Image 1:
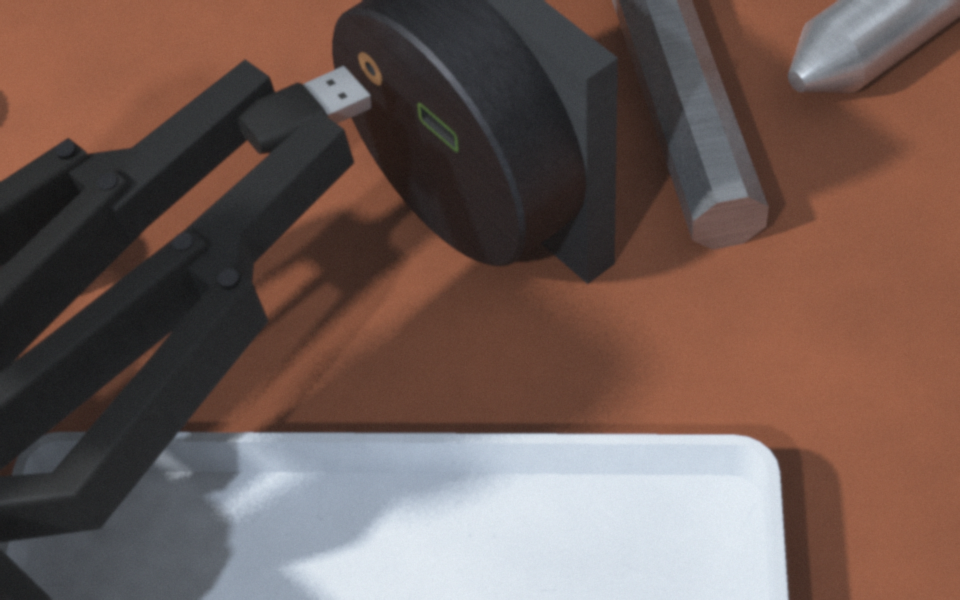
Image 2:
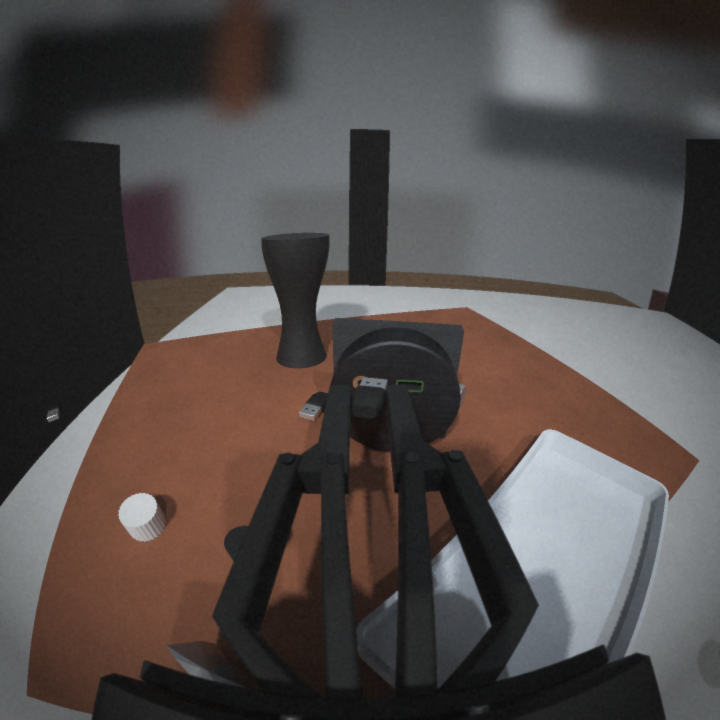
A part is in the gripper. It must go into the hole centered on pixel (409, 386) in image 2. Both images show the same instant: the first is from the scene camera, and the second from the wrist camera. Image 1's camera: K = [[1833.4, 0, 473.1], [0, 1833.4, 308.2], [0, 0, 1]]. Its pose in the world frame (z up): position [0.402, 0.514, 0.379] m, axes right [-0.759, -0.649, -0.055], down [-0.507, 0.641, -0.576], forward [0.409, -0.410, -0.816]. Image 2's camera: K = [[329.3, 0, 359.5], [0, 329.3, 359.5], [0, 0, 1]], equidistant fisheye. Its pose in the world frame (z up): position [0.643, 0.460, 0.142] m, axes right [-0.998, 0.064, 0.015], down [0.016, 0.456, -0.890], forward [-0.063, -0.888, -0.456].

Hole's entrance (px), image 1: (437, 127)
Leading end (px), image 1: (357, 86)
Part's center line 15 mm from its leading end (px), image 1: (302, 111)
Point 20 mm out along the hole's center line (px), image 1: (371, 172)
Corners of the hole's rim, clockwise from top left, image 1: (420, 105), (454, 135), (455, 149), (421, 119)
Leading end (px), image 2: (375, 382)
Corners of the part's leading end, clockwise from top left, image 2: (363, 377), (387, 379), (387, 387), (363, 385)
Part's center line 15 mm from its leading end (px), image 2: (369, 396)
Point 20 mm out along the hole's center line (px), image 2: (411, 408)
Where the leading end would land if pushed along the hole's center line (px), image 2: (376, 373)
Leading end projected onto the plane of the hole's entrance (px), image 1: (387, 67)
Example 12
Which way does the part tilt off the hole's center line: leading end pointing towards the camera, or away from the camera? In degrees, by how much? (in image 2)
6 deg away
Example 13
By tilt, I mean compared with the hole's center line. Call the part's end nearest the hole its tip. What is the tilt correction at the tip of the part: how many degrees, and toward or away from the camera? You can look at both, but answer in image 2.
6° toward the camera
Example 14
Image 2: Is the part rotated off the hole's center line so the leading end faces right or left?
Right
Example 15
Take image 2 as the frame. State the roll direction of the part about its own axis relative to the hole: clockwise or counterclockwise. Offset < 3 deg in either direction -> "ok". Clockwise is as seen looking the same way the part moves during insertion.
ok
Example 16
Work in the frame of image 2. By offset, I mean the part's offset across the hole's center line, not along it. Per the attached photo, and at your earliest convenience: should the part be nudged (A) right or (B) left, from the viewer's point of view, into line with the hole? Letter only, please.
A
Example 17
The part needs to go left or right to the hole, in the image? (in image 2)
Right
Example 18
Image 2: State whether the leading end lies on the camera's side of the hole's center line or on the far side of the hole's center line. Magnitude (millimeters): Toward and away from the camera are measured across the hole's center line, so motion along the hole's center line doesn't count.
7.5 mm to the camera's side
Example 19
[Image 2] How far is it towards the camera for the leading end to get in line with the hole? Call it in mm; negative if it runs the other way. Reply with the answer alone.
-7.5
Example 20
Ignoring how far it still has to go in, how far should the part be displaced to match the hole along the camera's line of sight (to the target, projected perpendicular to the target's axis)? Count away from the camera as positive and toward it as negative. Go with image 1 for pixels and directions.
-5.5 mm
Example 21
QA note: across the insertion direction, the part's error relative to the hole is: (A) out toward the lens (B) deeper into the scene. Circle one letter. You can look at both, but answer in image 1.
B
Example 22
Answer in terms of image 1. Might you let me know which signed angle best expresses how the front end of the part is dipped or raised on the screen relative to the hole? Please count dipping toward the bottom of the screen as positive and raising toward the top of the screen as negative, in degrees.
+8°
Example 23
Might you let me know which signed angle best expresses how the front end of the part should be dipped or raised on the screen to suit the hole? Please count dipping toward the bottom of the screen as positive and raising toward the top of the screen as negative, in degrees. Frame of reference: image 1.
-8°
